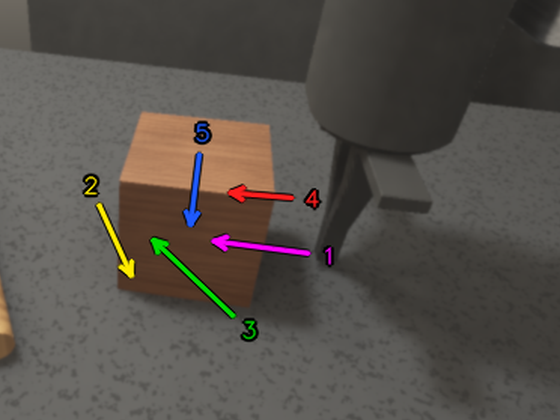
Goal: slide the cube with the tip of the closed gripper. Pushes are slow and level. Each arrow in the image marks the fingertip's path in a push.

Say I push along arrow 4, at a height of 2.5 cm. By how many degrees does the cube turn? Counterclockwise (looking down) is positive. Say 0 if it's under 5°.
11
